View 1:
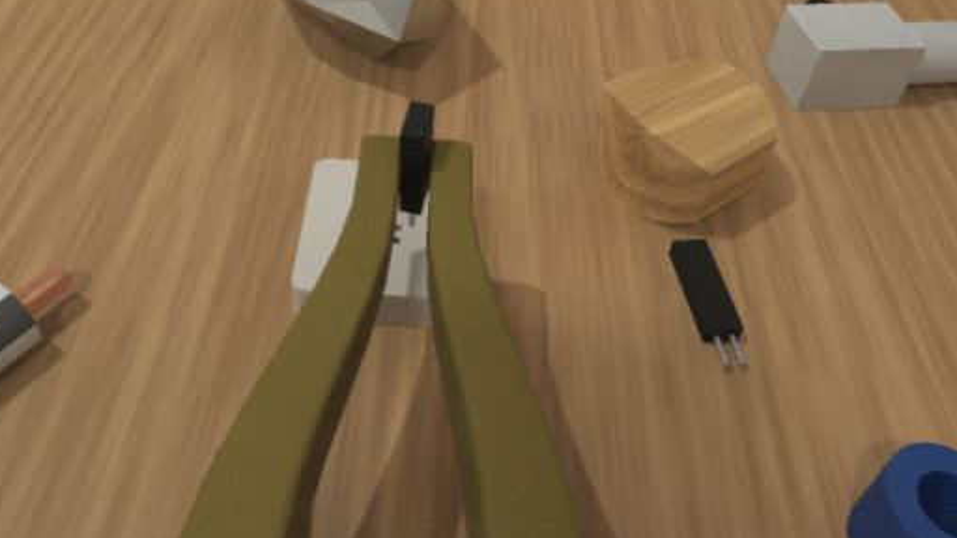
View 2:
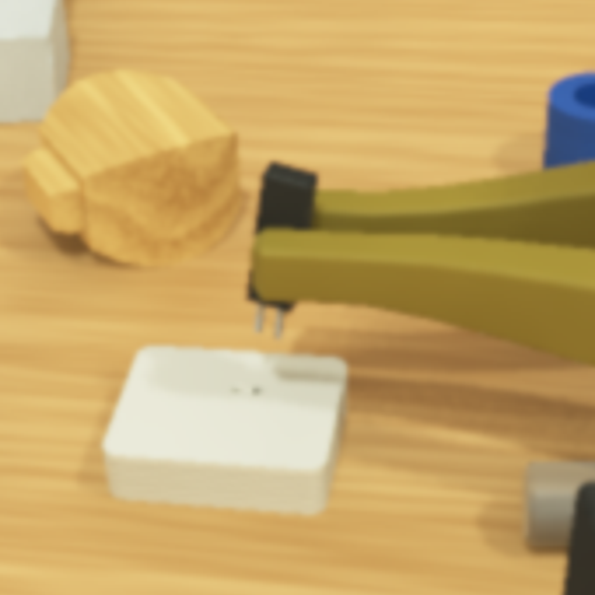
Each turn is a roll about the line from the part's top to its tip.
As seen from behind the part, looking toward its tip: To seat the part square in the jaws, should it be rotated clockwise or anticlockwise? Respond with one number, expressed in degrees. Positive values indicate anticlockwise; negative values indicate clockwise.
10
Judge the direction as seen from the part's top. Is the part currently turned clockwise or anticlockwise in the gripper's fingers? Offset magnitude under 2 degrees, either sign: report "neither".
Clockwise
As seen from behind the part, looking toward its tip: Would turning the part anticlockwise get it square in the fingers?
Yes
